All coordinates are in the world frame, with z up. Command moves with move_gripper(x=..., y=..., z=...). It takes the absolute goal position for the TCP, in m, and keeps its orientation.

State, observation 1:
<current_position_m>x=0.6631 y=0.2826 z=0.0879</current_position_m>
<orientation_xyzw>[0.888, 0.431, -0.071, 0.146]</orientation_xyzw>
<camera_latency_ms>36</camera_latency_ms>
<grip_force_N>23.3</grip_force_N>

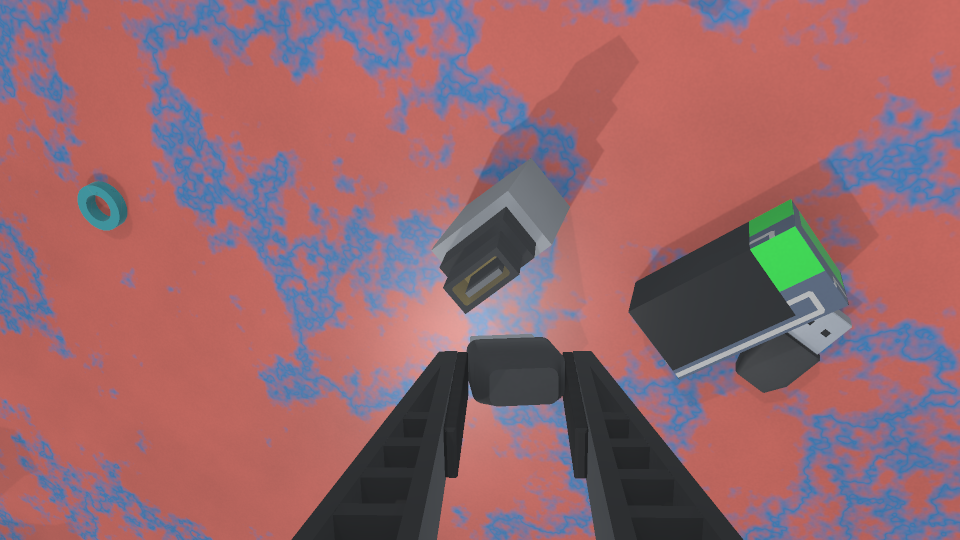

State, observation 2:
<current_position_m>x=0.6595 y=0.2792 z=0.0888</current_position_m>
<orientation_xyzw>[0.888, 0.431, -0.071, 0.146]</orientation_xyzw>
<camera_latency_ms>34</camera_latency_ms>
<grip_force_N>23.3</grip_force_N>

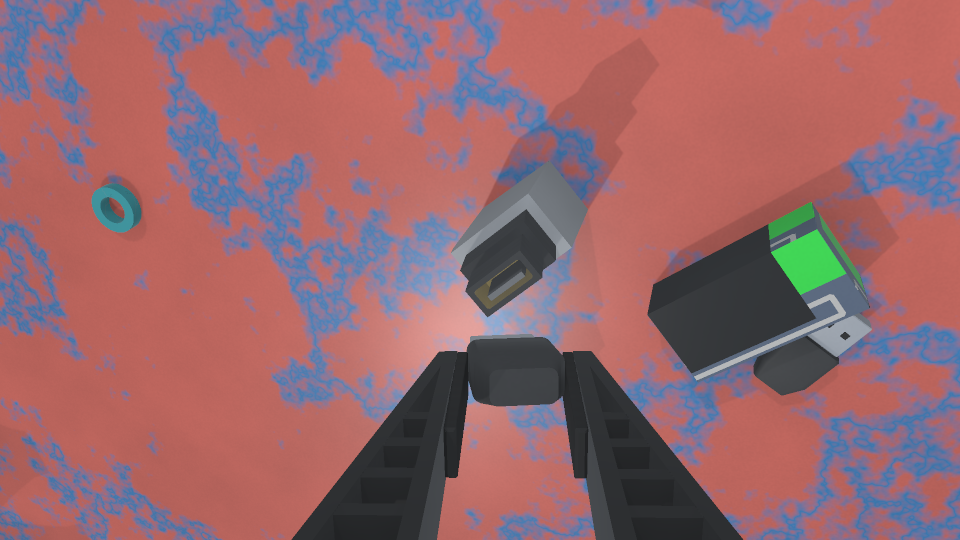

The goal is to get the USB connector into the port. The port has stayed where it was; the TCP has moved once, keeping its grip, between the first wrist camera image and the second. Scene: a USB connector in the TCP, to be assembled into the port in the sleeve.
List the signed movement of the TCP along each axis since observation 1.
x=-0.0036 y=-0.0034 z=0.0009
